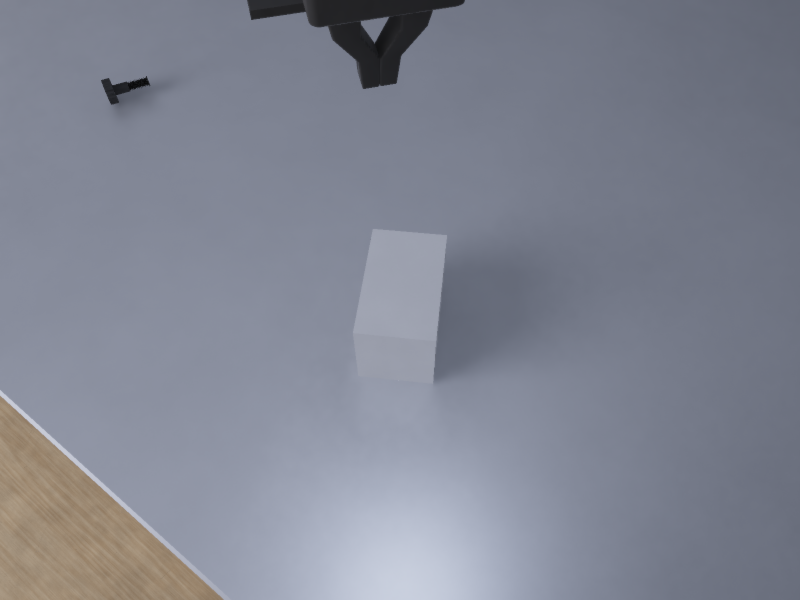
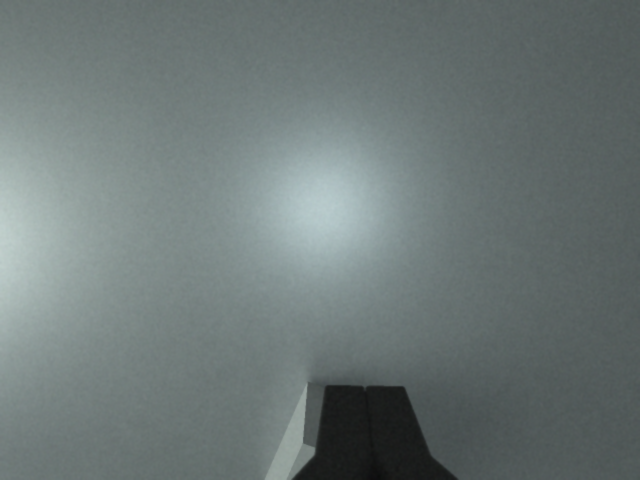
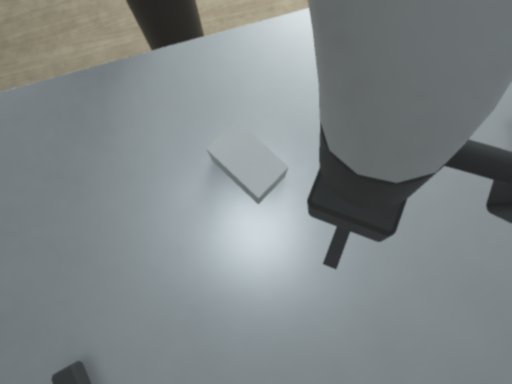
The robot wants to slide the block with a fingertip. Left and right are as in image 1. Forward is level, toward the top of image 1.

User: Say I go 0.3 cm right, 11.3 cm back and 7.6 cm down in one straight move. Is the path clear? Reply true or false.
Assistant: false
